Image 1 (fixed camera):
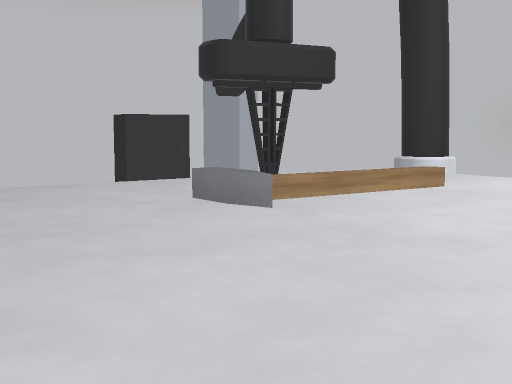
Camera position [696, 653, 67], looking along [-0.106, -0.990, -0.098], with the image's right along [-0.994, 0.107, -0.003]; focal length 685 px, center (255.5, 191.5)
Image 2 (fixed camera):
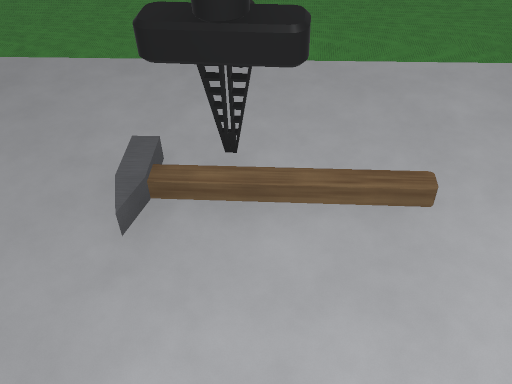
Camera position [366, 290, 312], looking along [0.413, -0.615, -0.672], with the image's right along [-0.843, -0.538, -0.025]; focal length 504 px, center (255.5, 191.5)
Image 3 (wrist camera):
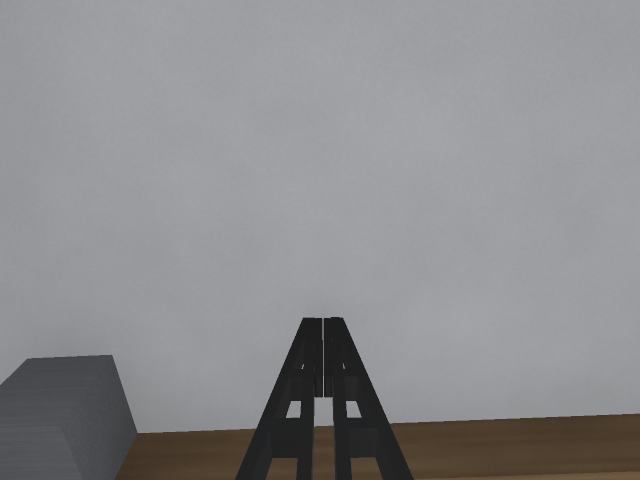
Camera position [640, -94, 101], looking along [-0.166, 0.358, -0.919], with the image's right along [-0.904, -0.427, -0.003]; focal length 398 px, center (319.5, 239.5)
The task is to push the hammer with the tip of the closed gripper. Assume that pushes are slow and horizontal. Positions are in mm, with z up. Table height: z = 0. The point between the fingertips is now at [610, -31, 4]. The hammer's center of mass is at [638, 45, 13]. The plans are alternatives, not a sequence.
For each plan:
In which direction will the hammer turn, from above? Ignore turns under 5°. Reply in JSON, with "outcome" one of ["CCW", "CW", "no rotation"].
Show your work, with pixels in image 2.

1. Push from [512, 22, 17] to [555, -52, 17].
Center of mass: [158, 176]
Path: [289, 207] to [289, 146]
Looking along the push, its line passes 121 mm right of the center of mass.
Pushing on the right turns it counterclockwise.
Answer: {"outcome": "CCW"}

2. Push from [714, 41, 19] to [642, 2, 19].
Center of mass: [158, 176]
Path: [101, 144] to [183, 146]
Looking along the push, its line passes 39 mm left of the center of mass.
Pushing on the left turns it clockwise.
Answer: {"outcome": "CW"}

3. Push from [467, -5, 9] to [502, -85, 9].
Center of mass: [158, 176]
Path: [351, 215] to [353, 152]
Looking along the push, its line passes 177 mm right of the center of mass.
Pushing on the right turns it counterclockwise.
Answer: {"outcome": "CCW"}

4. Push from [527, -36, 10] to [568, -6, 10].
Center of mass: [158, 176]
Path: [306, 170] to [252, 174]
The line of the push goes through the center of mass.
That leaves almost no lever to turn it.
Answer: {"outcome": "no rotation"}

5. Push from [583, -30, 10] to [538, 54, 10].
Center of mass: [158, 176]
Path: [252, 154] to [244, 225]
Looking along the push, its line passes 85 mm left of the center of mass.
Pushing on the left turns it clockwise.
Answer: {"outcome": "CW"}

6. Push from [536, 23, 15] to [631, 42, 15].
Center of mass: [158, 176]
Path: [264, 200] to [165, 175]
Looking along the push, its line passes 1 mm right of the center of mass.
The fingertip meets that side 73° from head-on, so it slides along it, and the force ends up right of the center of mass.
That turns it counterclockwise.
Answer: {"outcome": "CCW"}
